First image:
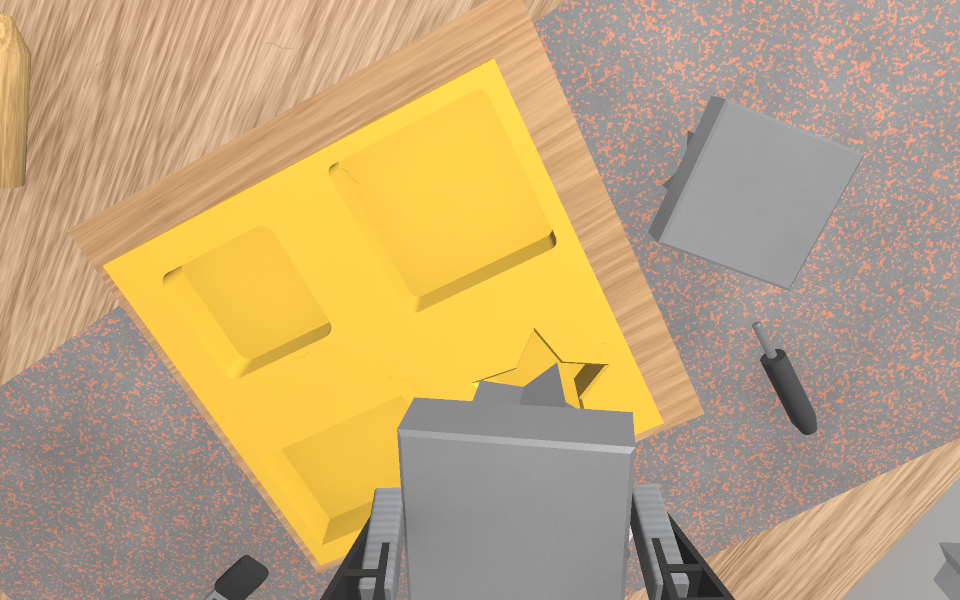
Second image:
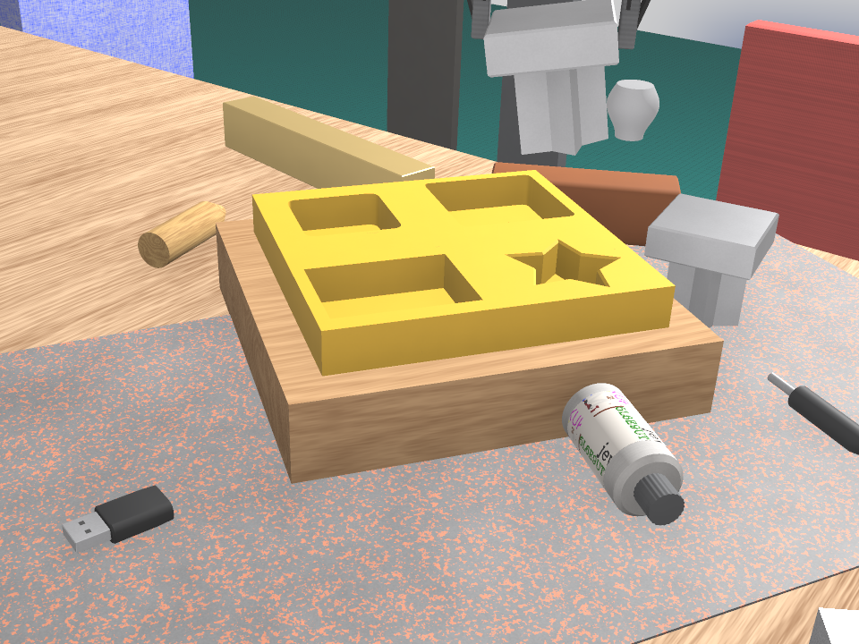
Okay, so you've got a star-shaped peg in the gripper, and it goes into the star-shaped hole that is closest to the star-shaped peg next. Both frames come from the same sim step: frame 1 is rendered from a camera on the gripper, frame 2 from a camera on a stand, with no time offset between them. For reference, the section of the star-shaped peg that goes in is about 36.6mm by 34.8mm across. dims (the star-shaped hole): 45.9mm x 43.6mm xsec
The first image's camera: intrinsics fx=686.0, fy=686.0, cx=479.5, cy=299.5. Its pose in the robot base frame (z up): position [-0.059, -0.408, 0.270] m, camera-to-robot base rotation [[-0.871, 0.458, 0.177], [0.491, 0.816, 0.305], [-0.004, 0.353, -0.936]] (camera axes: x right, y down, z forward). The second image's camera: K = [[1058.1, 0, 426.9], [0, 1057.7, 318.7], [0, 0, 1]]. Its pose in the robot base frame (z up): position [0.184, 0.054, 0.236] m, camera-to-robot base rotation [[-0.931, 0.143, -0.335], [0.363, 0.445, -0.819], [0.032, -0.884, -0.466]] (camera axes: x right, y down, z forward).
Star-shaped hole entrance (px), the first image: [542, 393]
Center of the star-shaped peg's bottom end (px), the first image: [534, 419]
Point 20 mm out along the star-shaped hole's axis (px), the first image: [547, 423]
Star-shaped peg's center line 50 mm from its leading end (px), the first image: [513, 534]
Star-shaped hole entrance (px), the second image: [565, 263]
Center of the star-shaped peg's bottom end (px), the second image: [560, 142]
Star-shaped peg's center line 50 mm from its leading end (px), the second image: [551, 19]
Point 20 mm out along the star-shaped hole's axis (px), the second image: [569, 219]
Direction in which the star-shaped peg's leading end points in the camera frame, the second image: [0.13, 0.89, 0.44]
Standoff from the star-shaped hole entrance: 46.3 mm
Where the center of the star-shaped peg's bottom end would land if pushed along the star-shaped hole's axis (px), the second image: [551, 246]
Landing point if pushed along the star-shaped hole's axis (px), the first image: [525, 350]
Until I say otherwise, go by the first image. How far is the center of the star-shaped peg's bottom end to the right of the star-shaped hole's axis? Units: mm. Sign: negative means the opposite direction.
-3.7
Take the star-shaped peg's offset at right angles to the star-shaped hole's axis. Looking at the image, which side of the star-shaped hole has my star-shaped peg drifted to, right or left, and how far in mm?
Left, 3.7 mm
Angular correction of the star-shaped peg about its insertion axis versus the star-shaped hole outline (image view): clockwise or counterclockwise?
counterclockwise
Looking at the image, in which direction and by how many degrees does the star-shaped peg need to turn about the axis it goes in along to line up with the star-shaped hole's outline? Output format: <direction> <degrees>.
counterclockwise 26
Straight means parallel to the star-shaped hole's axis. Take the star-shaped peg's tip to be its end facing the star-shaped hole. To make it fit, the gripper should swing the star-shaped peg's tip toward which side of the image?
Left
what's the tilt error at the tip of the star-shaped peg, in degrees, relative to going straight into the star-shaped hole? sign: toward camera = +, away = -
-2°
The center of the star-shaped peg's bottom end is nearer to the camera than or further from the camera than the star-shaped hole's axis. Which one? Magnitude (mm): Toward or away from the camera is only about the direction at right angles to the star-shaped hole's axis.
Nearer, 17.8 mm
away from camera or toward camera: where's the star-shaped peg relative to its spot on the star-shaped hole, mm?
toward camera, 17.8 mm
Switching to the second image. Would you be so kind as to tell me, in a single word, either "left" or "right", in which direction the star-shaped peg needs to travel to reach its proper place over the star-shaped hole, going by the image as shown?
right
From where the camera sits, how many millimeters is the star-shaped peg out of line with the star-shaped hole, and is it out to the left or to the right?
6.7 mm, to the left
